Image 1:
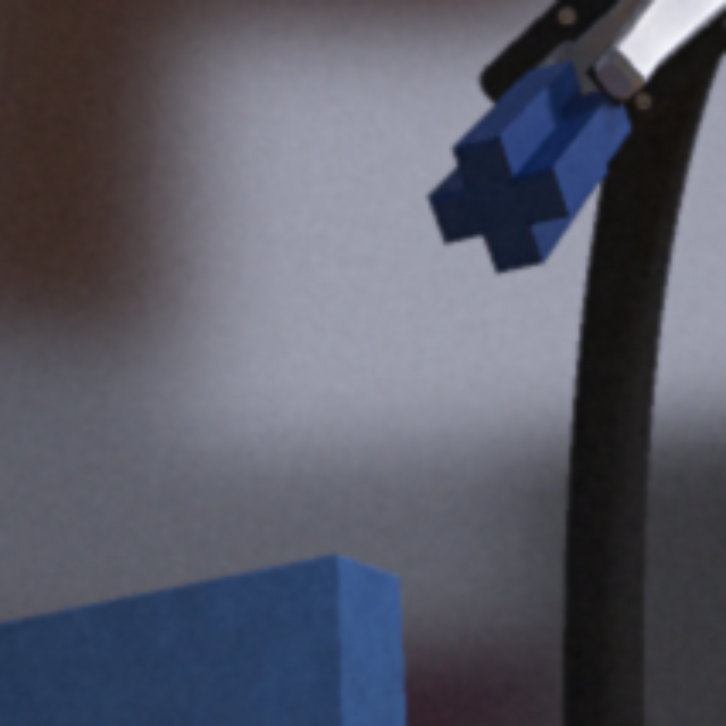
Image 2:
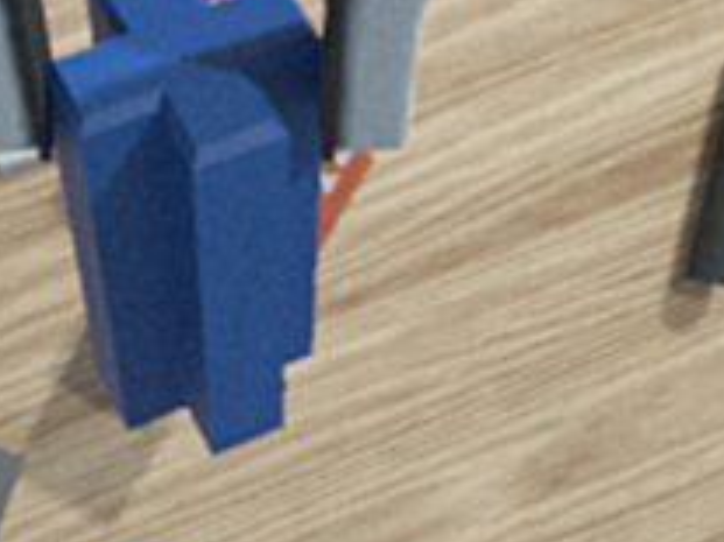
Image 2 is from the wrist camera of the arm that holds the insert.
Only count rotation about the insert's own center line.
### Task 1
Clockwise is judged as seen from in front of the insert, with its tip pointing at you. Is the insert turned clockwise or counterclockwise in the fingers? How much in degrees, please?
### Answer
26 deg clockwise
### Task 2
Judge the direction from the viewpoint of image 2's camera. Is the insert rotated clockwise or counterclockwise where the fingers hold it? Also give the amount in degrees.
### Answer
26 deg counterclockwise
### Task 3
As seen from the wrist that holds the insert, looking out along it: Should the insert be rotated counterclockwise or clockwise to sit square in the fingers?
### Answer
Clockwise
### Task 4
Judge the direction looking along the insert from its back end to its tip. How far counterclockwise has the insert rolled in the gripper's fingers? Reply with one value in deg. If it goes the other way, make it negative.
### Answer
26
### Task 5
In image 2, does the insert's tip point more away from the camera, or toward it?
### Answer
Away
